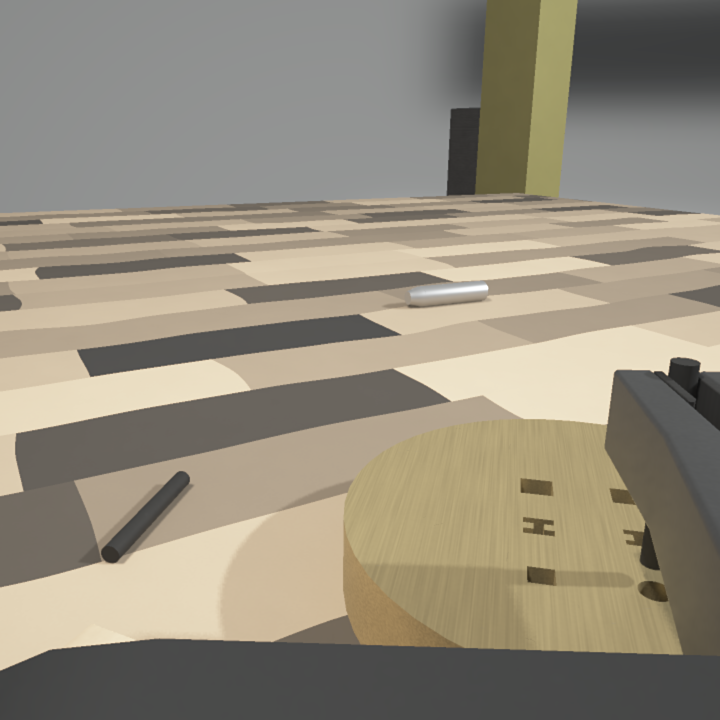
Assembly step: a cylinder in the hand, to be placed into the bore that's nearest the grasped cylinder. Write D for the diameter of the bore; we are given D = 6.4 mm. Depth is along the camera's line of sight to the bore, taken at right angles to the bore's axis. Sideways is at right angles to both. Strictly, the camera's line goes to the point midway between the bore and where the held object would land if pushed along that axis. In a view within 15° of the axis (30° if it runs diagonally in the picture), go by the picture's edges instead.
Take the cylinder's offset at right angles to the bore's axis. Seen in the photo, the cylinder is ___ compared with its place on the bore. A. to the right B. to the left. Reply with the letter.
B
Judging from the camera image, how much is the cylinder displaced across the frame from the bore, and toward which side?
1.2 mm toward the left
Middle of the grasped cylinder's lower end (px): (653, 563)
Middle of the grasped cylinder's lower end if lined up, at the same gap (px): (658, 573)
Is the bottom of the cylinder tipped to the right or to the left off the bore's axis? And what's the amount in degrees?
0°
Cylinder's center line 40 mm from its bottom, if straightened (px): (685, 362)
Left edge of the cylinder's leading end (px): (639, 559)
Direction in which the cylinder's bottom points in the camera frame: [-0.01, 0.95, 0.30]
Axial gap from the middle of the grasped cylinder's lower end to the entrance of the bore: 3.9 mm
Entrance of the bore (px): (655, 591)
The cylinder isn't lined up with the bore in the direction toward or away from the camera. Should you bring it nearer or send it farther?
Nearer
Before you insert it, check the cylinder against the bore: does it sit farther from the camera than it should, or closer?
Farther
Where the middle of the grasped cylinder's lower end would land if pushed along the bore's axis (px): (650, 580)
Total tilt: 0°
